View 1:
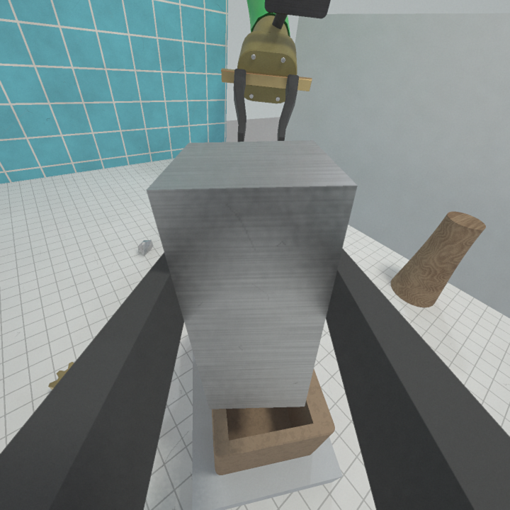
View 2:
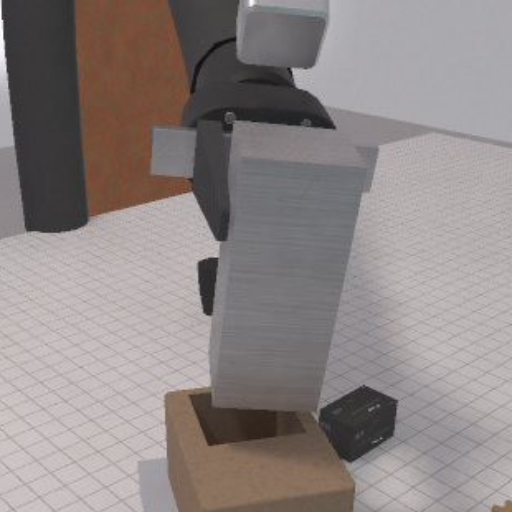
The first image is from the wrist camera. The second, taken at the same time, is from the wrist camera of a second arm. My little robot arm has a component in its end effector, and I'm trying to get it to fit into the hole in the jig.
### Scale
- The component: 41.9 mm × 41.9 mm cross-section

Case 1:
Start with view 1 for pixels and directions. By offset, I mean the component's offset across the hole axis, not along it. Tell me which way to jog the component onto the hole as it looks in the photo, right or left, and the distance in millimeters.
Right, 6.5 millimeters
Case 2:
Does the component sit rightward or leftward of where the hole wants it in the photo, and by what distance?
Leftward, 6.5 mm
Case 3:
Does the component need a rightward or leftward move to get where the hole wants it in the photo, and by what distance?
Rightward, 6.5 mm
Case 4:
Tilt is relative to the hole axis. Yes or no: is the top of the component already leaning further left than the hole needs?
yes
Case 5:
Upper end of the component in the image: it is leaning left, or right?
left
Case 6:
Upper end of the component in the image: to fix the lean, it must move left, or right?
right
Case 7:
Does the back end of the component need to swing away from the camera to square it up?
No
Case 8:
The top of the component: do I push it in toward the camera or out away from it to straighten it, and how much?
In toward the camera, 2.4 degrees
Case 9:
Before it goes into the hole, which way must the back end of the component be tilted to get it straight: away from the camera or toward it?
The back end must be tilted 2.4° toward the camera.
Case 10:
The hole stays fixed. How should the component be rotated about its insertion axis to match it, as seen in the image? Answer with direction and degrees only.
counterclockwise 9.8 degrees
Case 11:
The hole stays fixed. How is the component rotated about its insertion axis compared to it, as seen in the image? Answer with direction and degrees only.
clockwise 9.8 degrees
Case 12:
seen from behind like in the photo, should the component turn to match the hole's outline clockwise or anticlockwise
anticlockwise
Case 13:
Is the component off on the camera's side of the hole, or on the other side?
the other side
